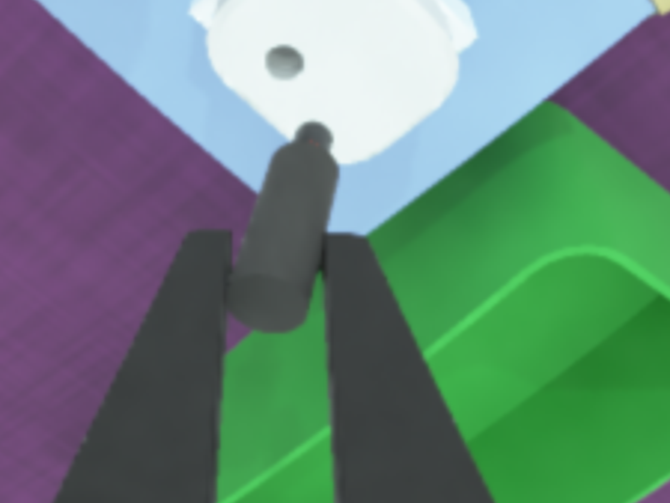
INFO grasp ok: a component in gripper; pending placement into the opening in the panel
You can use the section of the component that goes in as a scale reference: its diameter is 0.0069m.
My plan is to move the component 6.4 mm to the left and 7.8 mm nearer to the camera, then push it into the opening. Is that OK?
No. Tilt the component's rear end 8° to the right and 4° nearer to the camera, pivoting on its leading end. Then make that move, and slide it straight in.

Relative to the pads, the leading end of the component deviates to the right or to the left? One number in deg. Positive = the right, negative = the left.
+10
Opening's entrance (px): [284, 63]
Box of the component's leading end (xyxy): [295, 119, 333, 152]
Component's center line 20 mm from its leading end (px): [294, 207]
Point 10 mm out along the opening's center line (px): [280, 90]
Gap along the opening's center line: 11.6 mm
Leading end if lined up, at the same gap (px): [280, 94]
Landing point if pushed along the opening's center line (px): [315, 103]
